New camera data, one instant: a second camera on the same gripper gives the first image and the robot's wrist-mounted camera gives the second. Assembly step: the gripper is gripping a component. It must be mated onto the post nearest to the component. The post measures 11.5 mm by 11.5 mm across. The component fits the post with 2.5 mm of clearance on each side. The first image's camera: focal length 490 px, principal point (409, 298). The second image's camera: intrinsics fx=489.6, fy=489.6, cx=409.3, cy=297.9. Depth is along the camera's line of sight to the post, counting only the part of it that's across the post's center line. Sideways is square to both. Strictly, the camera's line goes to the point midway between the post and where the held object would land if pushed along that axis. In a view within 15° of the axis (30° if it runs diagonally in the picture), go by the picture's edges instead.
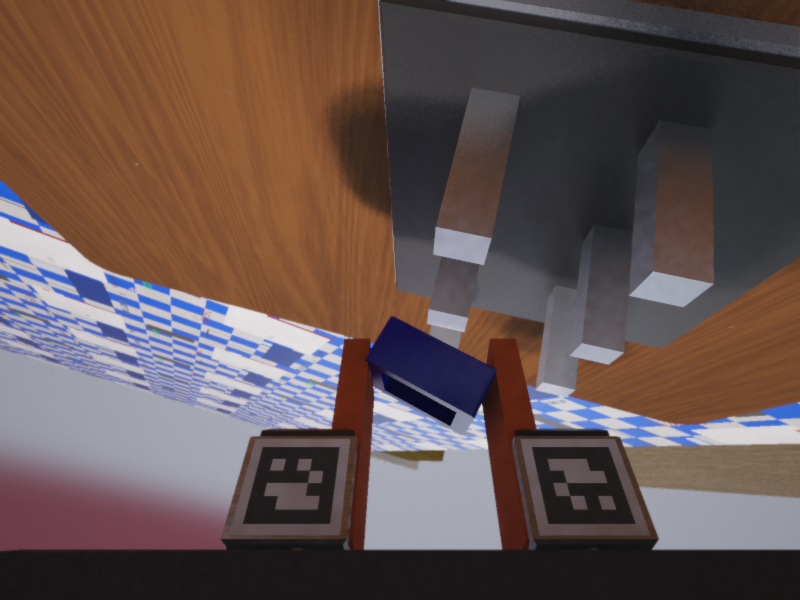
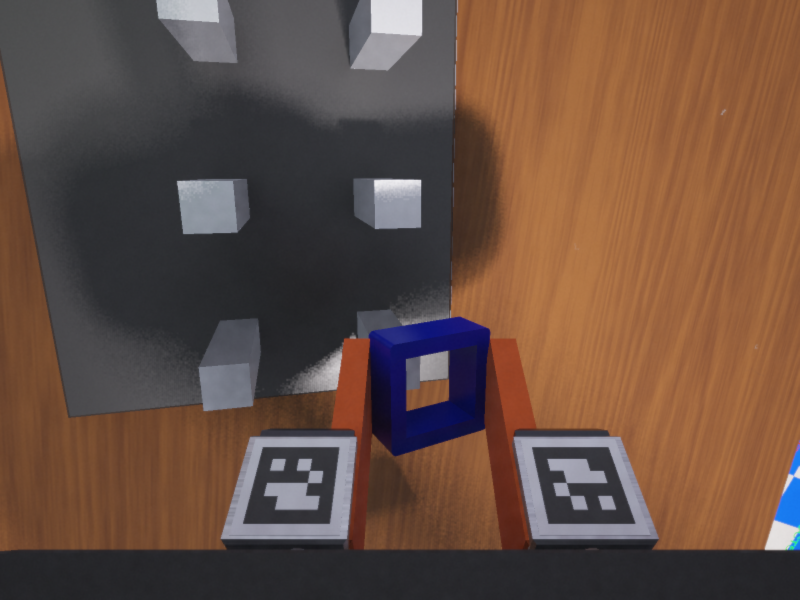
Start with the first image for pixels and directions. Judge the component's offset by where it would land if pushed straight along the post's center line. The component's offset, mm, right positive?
1.0 mm
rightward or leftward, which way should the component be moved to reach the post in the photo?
leftward
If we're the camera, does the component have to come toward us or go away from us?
toward us
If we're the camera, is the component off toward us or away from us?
away from us
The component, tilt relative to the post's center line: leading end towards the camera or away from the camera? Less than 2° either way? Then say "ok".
ok
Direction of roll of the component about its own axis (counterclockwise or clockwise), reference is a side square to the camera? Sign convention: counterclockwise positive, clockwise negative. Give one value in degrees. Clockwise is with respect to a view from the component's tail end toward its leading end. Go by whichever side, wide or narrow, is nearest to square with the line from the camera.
5
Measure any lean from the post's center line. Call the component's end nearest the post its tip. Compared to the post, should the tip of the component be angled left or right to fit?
Left.
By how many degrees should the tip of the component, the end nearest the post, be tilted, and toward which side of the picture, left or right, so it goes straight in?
15° to the left
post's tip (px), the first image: (460, 246)
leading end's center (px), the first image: (440, 358)
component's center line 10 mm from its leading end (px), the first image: (417, 400)
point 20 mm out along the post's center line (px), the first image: (441, 332)
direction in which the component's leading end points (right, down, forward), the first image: [0.48, -0.80, 0.35]
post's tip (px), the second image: (399, 370)
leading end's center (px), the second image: (417, 373)
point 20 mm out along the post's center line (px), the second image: (418, 404)
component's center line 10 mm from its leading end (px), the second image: (442, 390)
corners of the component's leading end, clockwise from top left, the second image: (367, 330), (462, 315), (460, 410), (370, 434)
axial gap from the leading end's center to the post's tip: 22.6 mm
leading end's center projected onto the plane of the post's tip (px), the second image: (395, 340)
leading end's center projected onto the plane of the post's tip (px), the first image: (460, 266)
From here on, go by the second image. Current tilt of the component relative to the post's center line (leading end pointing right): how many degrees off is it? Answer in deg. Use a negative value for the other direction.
-14
